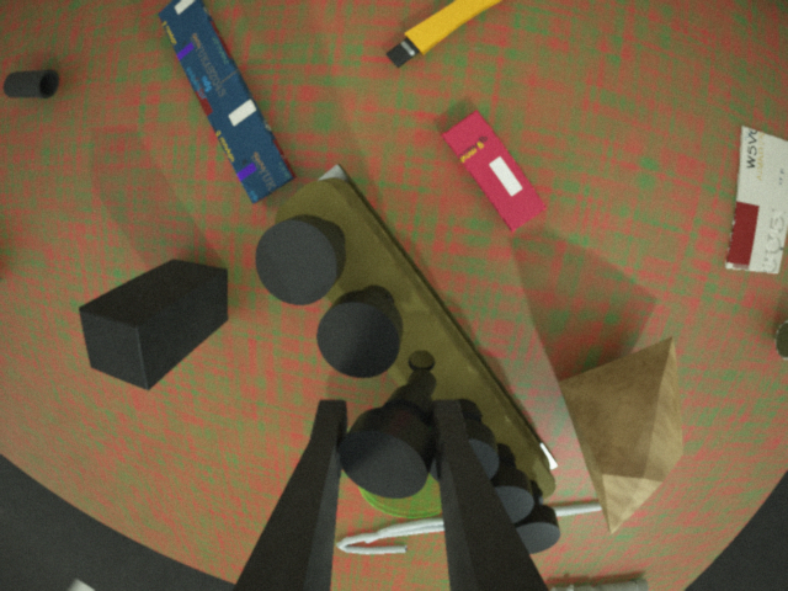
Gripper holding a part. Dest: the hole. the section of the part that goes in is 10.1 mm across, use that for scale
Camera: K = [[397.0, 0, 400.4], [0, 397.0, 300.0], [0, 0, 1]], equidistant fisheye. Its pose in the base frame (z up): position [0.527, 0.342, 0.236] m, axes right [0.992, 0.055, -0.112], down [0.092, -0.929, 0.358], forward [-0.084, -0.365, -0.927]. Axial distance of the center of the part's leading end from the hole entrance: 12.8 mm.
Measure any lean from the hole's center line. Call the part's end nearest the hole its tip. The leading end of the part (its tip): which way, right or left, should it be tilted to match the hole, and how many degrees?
Left, 10°
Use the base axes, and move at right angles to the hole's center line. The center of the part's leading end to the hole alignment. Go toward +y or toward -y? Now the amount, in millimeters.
0 mm
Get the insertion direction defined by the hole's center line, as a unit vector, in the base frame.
[0.00, 0.00, -1.00]
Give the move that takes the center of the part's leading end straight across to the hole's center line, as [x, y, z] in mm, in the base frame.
[-1.5, 0.2, 0.0]
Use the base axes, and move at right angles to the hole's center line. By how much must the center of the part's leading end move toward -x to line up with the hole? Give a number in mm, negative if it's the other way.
+1
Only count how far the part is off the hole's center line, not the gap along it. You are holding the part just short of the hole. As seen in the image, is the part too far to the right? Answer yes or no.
Yes
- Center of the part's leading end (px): (423, 380)
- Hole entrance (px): (421, 362)
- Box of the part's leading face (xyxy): [410, 369, 436, 392]
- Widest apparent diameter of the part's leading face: 27 px
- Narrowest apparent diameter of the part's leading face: 22 px
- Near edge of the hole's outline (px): (422, 350)
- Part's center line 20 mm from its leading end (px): (407, 413)
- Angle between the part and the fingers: 18°
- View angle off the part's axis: 35°
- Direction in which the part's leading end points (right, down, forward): [0.29, -0.34, 0.89]
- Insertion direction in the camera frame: [0.11, -0.36, 0.93]
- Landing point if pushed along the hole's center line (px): (425, 362)
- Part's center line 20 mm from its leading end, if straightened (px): (419, 414)
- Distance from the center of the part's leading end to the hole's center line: 1 mm
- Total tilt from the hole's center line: 10°
